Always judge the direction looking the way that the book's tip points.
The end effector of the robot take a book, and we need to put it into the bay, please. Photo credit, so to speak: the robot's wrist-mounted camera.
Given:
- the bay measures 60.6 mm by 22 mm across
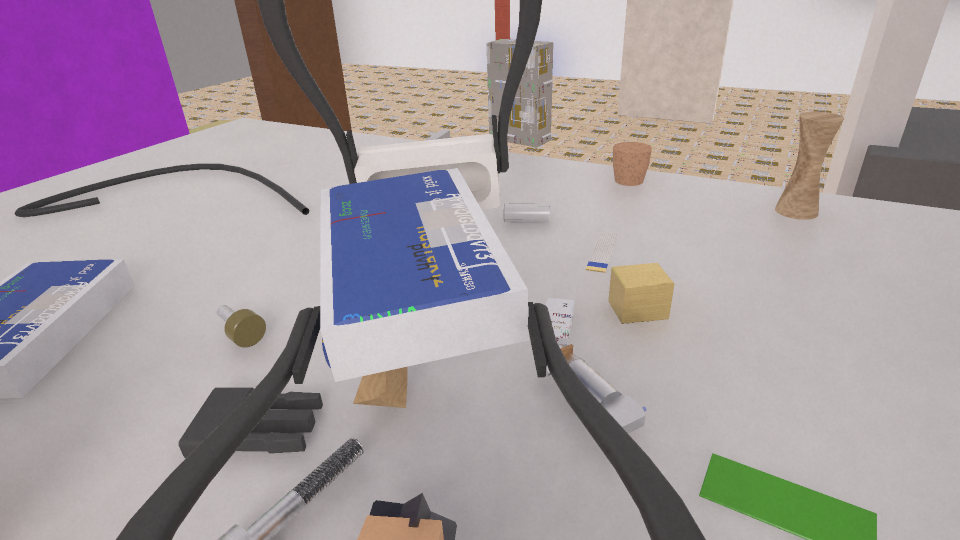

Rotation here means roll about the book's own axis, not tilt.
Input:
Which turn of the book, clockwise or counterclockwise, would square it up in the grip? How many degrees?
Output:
Clockwise, 5 degrees
